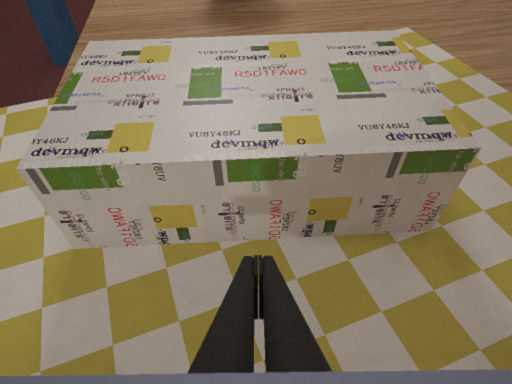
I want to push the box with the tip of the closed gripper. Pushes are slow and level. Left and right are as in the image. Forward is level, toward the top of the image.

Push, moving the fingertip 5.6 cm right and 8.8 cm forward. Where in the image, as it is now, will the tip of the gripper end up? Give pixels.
(363, 125)

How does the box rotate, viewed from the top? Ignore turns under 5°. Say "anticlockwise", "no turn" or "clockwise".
anticlockwise

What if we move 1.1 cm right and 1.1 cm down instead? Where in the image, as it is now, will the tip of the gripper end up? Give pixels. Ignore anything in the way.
(286, 288)

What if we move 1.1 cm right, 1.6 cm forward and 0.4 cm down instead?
(285, 244)
